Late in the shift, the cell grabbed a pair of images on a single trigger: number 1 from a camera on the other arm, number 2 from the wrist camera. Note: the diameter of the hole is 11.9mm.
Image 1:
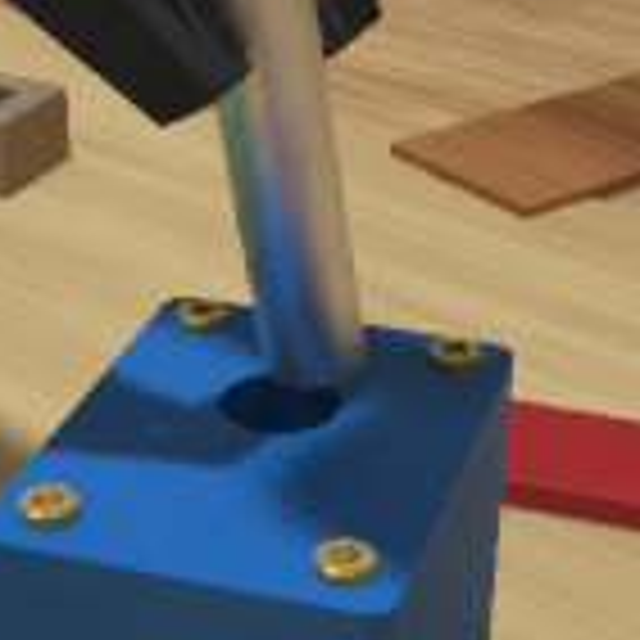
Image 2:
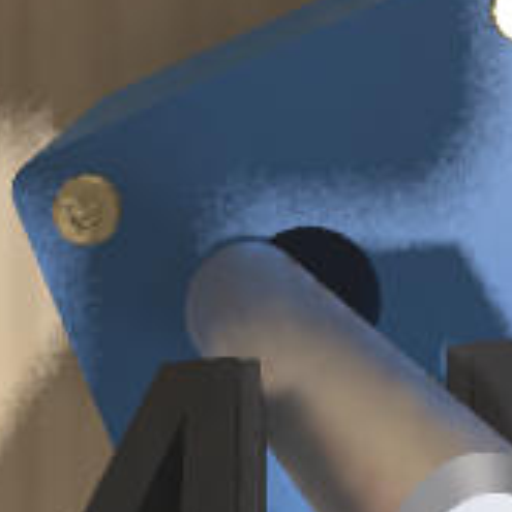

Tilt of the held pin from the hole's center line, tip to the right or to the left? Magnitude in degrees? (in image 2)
13.3 degrees left
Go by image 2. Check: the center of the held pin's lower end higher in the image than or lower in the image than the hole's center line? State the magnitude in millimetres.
0.2 mm higher
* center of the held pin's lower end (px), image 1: [316, 367]
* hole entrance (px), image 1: [279, 402]
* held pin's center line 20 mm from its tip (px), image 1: [288, 197]
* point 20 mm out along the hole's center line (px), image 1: [281, 213]
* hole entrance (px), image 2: [308, 300]
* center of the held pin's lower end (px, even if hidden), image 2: [244, 303]
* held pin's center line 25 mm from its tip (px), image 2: [313, 377]
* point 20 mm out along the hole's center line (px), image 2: [305, 359]
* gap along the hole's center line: 2.0 mm
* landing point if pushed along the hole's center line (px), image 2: [245, 298]
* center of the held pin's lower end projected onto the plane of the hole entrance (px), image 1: [316, 384]
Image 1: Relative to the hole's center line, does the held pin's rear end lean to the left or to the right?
left
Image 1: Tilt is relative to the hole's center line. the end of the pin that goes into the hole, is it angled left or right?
right
